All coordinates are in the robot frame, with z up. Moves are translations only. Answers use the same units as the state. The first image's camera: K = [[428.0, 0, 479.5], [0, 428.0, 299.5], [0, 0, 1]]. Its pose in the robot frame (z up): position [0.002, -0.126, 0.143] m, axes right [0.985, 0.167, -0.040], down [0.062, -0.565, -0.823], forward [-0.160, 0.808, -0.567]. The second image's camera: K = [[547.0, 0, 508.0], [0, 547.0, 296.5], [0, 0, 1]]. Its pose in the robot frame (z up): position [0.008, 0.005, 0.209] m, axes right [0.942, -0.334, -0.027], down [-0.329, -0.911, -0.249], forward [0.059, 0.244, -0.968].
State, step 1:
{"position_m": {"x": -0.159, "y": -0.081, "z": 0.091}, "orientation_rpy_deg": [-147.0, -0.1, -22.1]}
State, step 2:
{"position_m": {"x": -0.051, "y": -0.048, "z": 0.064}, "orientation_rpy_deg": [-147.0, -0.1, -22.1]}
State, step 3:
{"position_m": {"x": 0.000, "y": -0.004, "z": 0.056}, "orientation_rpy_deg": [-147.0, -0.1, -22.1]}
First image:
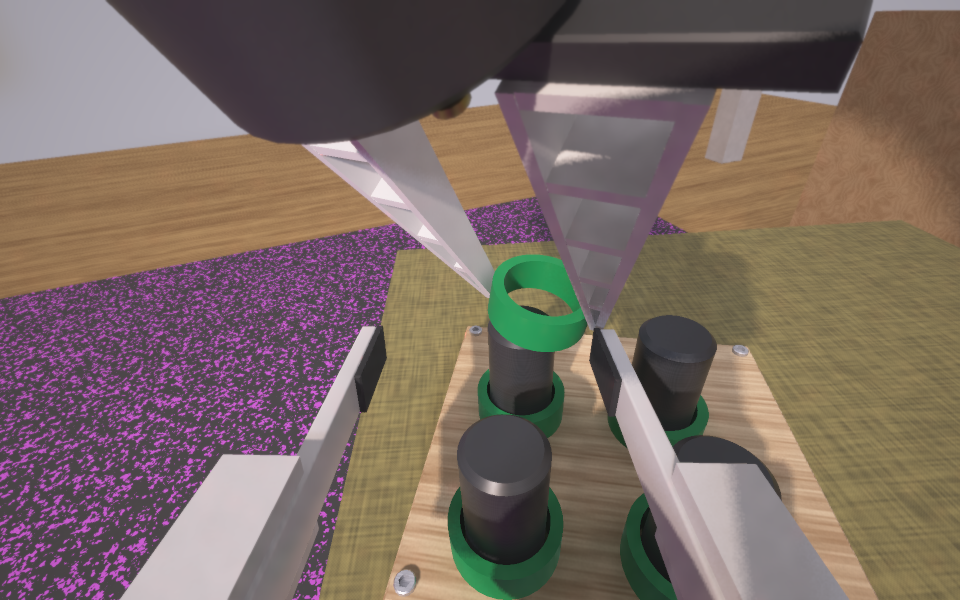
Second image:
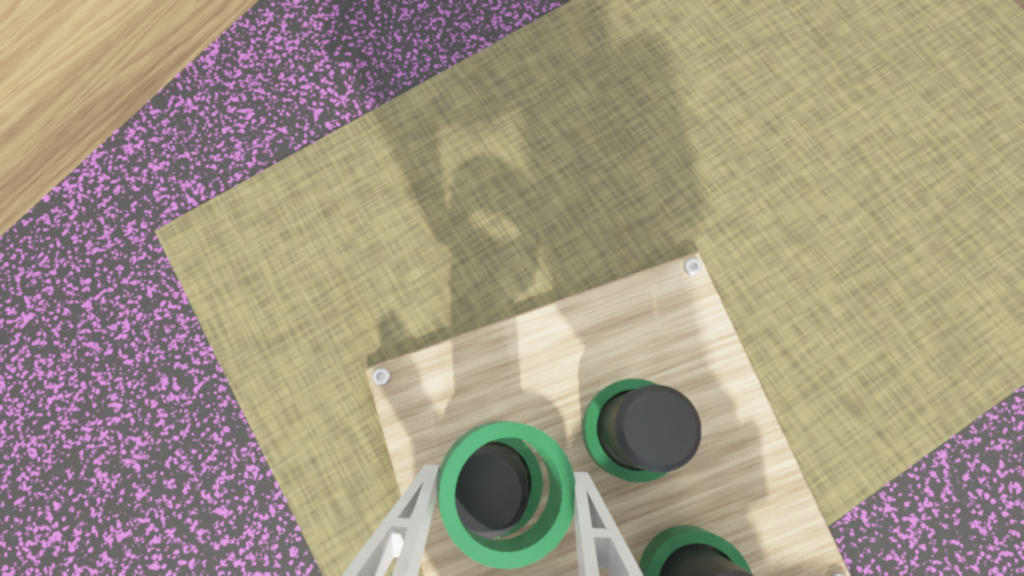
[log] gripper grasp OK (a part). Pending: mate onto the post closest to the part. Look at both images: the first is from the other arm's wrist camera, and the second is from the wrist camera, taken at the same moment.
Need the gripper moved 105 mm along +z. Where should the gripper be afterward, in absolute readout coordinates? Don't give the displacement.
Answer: {"x": 0.000, "y": -0.004, "z": 0.161}
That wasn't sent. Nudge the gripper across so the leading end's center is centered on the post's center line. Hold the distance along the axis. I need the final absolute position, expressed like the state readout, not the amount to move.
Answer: {"x": -0.005, "y": -0.004, "z": 0.056}
